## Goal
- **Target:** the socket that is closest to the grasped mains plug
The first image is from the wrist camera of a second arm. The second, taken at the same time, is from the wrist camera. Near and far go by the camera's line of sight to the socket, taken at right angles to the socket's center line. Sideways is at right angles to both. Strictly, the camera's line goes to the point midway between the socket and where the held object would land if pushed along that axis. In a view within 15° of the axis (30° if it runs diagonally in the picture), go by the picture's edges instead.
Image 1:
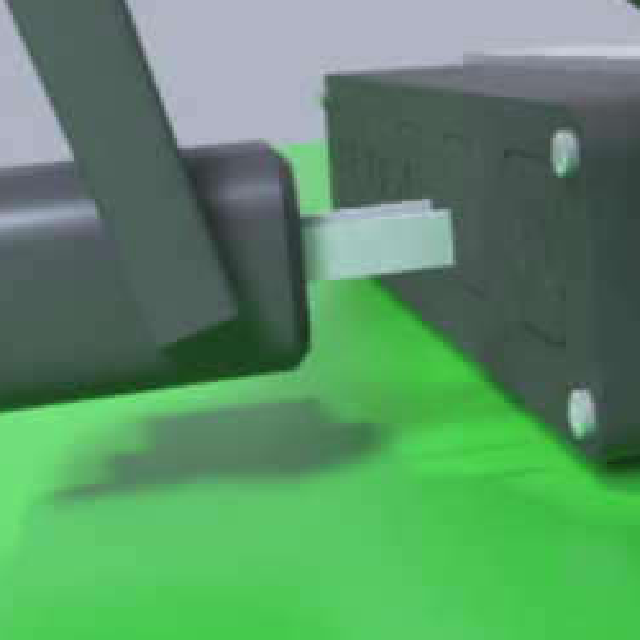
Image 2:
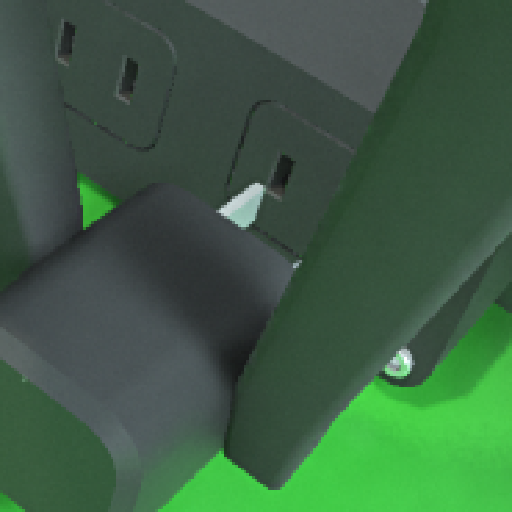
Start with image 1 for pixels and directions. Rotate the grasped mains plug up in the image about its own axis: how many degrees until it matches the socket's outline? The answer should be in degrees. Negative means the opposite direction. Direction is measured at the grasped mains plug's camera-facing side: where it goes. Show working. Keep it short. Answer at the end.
Across its tip, its midline runs from (441, 205) to (446, 256)
Matched to the socket, that would run from (441, 205) to (446, 256)
So it's rolled about 0°
Answer: 0

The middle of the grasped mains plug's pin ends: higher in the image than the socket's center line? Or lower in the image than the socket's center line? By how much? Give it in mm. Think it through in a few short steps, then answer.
Tip at (444, 230), socket at (532, 245)
Gap along the axis ≈ 11.4 mm
Pushed straight in, it lands at (535, 221)
Its miss has a component of 23.2 px up in the image
Scale that way ≈ 8.07 px/mm
Offset = 23.2 / 8.07 = 2.9 mm
Answer: Higher, 2.9 mm

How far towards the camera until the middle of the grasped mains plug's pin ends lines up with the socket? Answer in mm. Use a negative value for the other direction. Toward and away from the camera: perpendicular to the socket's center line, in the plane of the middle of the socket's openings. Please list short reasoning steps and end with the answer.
Image 1: tip at (444, 230), socket at (532, 245)
Image 2: tip at (293, 225), socket at (315, 199)
Let g be the gap along the axis, d the offset away from image 1's camera, and s the offset downward in image 1
s ≈ -2.9 mm
In image 1 it looks 10.4 mm out along the axis: 0.97 g + 0.23 d = 10.4
In image 2 it looks 0.9 mm across the axis (down is positive): -0.86 d + 0.51 s = 0.9
Solving: g = 11.4 mm, d = -2.8 mm
Answer: -2.8

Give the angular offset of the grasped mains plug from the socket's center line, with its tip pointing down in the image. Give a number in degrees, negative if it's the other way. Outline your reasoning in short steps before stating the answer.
Tip at (444, 230)
30 mm back along its center line: (187, 262)
If it were straight, that would be at (186, 256)
The difference has a component of 6.3 px down in the image
At about 8.66 px/mm, that's 6.3 / 8.66 = 0.7 mm
Its back end leans asin(0.7 / 30) = 1° that way, so its tip points up in the image
Answer: -1

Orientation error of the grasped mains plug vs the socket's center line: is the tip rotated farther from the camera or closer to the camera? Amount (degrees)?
Closer, 1°
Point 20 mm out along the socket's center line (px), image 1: (371, 262)
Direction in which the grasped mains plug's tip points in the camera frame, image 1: [0.95, -0.10, 0.30]
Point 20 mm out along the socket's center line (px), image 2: (239, 261)
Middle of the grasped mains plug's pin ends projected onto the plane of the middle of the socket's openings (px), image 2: (334, 191)

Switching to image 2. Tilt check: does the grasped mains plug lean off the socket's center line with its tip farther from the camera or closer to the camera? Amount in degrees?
Closer, 2°
